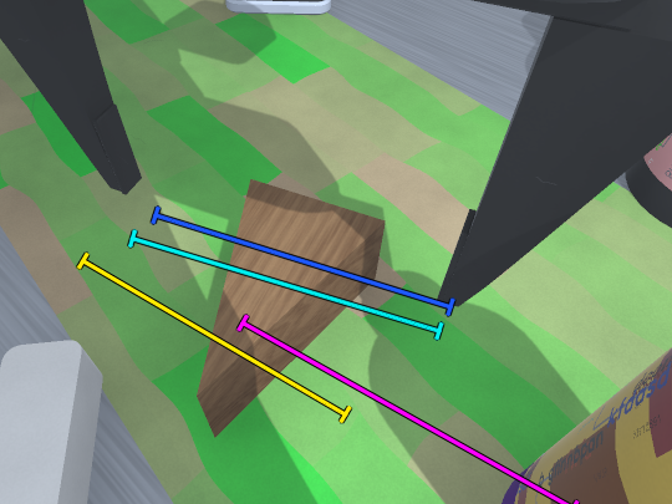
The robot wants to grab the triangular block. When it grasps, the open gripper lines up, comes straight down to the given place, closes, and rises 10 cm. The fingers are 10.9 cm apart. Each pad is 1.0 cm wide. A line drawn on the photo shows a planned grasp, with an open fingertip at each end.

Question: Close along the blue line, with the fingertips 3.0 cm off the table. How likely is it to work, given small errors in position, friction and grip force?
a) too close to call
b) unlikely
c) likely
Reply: c
